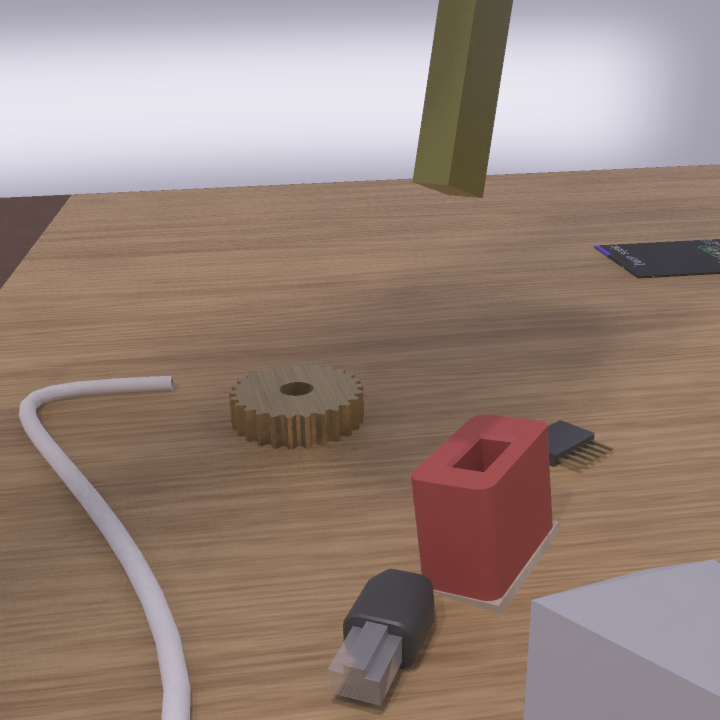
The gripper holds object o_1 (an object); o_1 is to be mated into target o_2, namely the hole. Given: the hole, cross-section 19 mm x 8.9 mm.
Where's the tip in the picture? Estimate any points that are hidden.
[448, 190]
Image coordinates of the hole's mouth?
[481, 451]
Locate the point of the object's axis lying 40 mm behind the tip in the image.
[476, 7]
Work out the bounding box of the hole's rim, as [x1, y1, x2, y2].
[449, 435, 511, 470]
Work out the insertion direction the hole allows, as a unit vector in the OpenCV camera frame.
[0.12, 0.94, 0.32]
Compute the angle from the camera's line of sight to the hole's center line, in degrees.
65°
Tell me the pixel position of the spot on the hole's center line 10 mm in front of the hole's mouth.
[478, 415]
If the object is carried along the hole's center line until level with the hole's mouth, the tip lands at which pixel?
[471, 468]
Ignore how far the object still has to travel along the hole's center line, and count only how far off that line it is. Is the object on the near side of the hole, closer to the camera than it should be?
Yes
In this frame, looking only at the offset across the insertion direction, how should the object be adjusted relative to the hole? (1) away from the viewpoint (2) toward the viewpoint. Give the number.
1
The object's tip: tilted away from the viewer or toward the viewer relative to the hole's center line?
toward
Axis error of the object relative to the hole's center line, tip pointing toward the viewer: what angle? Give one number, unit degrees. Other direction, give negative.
15
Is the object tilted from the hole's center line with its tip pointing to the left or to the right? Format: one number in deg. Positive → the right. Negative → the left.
-13
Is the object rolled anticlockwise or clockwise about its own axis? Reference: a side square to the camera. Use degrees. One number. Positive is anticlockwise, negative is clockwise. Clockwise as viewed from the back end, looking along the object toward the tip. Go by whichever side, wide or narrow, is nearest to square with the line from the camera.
-26
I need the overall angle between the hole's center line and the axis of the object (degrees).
20°
